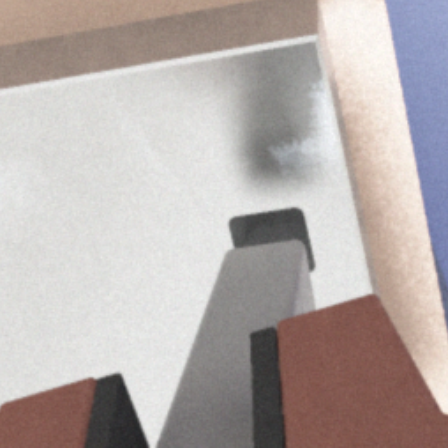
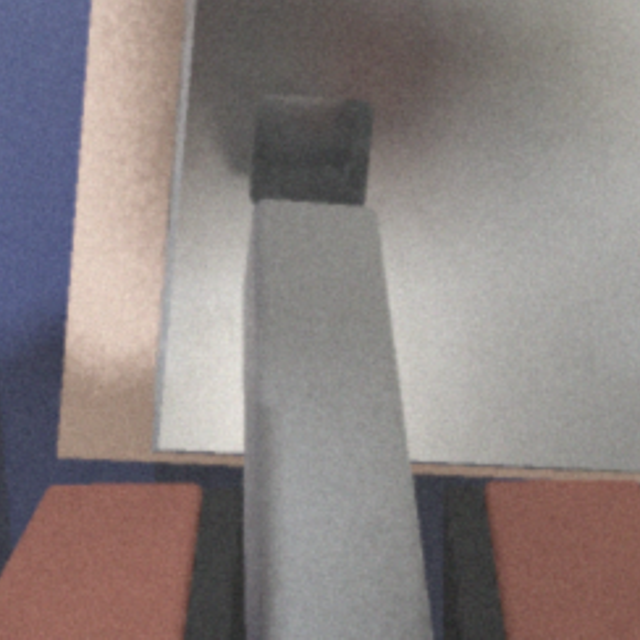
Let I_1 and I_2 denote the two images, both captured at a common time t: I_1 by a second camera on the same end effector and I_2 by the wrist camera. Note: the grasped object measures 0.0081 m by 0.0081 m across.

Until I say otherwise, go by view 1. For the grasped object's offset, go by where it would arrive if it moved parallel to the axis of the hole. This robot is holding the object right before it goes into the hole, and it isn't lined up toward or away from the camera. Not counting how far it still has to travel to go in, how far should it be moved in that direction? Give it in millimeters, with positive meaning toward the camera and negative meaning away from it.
-3.2 mm
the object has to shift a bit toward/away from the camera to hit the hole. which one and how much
away, 3.2 mm
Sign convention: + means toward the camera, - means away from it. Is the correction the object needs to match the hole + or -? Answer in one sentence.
The correction is -.
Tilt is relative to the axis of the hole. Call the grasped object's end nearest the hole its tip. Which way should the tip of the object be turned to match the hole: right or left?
Left
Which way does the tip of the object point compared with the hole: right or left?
Right
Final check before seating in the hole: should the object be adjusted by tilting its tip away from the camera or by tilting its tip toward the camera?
It should be adjusted by tilting its tip 16° toward the camera.
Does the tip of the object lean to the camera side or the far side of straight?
It leans to the far side, by 16°.
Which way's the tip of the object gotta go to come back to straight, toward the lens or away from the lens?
Toward
